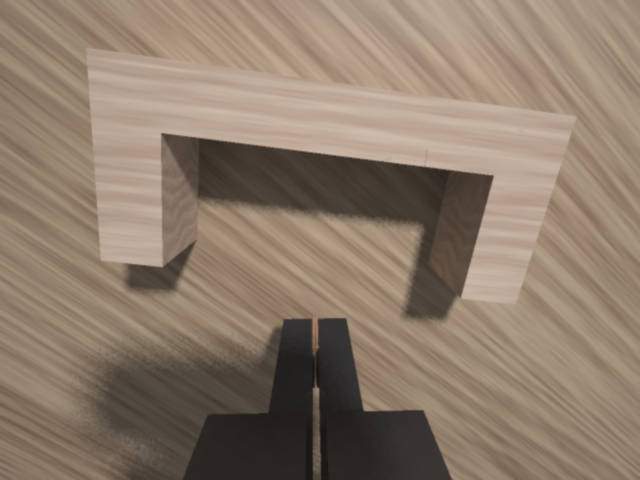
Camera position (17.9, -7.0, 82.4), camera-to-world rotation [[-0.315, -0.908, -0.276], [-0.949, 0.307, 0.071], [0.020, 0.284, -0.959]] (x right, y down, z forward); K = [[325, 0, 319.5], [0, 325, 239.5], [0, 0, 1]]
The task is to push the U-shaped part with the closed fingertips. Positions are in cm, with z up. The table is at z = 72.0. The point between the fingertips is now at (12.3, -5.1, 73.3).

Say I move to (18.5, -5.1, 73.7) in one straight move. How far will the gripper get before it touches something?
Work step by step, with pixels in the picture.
Path of the gripper's tip: (315, 335) to (238, 145)
Height above the table: 1.3 cm to 1.7 cm
After 5.4 cm, a finger hits the U-shaped part at (285, 147).
Answer: About 5.4 cm

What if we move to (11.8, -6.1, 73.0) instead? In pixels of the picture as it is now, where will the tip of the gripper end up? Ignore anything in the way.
(348, 334)
